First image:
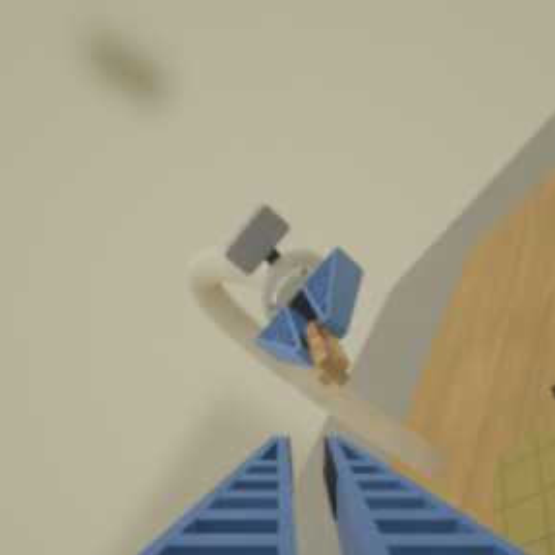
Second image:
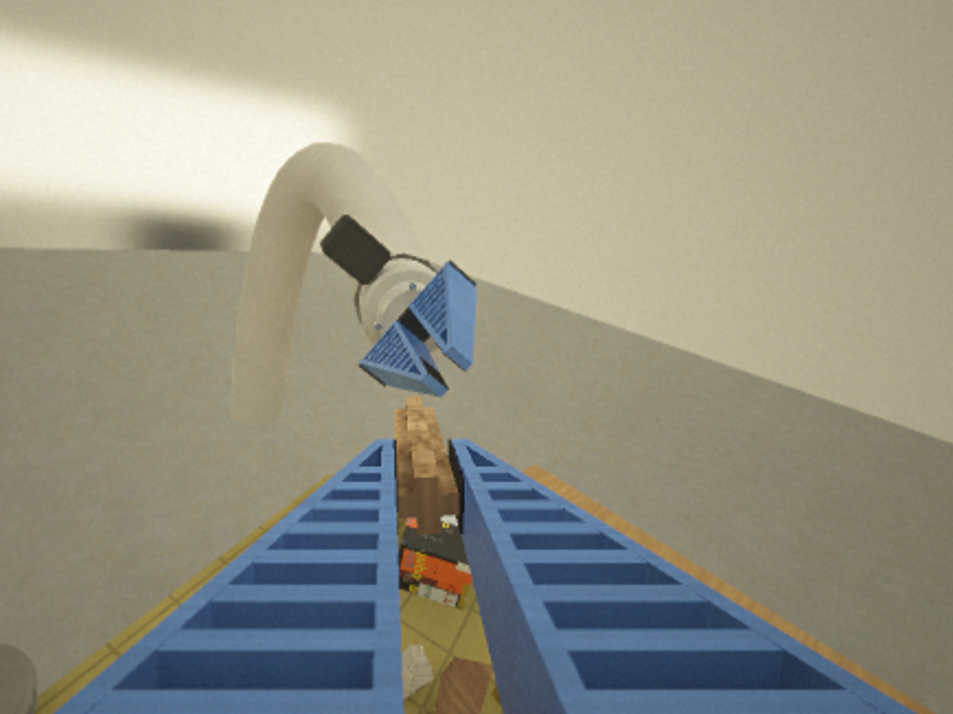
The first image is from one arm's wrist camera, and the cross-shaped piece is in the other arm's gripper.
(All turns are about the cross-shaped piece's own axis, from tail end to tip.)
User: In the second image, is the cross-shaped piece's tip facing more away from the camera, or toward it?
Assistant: away
